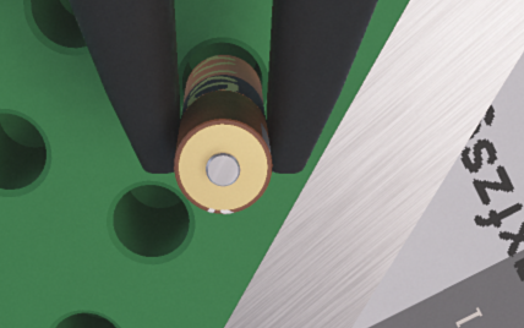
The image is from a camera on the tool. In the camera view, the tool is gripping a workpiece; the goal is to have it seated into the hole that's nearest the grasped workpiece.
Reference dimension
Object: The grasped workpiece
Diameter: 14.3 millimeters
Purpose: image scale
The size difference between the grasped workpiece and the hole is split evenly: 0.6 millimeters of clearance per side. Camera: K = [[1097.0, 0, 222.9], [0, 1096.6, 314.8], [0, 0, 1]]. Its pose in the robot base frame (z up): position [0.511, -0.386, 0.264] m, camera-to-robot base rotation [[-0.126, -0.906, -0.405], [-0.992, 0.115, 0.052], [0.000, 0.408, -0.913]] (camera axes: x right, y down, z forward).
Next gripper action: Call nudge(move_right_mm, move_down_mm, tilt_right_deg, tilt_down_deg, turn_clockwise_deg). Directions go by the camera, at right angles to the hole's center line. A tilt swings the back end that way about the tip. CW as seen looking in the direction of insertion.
nudge(-0.2, -0.5, 0, 0, 0)

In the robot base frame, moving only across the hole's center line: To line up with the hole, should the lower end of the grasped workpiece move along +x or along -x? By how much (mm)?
+x, 0.5 mm

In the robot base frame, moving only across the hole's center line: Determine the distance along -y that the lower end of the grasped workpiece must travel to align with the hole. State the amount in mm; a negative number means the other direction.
-0.2

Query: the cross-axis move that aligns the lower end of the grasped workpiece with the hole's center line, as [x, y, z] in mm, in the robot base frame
[0.5, 0.2, 0.0]

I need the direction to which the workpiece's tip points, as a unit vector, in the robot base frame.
[-0.01, 0.00, -1.00]
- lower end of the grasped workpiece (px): [223, 93]
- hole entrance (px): [222, 84]
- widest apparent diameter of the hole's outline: 81 px
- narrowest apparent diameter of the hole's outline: 80 px
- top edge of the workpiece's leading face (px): [223, 54]
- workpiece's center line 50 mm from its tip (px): [223, 168]
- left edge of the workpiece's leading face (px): [185, 93]
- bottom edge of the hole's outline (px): [222, 124]
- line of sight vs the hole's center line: 12°

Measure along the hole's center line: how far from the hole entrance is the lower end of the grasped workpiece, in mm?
Can't tell exactly from nearly end-on: probably 0 to 11 mm. A side view would help.
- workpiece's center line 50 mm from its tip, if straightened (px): [223, 169]
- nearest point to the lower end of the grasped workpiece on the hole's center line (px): [222, 90]
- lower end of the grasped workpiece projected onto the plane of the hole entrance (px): [223, 87]
